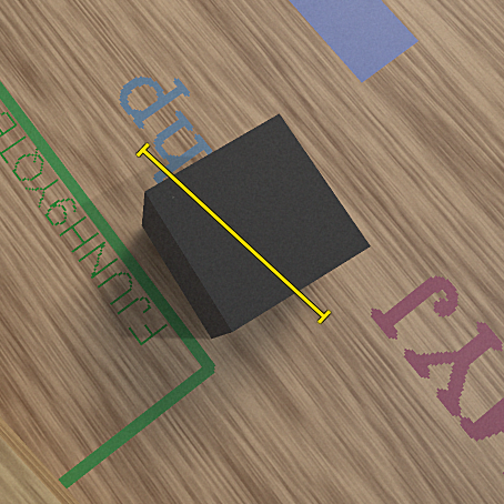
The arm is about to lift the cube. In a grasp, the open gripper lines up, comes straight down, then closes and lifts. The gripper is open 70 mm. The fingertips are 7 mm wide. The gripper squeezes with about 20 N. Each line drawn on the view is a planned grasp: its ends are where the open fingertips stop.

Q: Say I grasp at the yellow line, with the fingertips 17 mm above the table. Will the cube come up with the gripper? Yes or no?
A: Yes
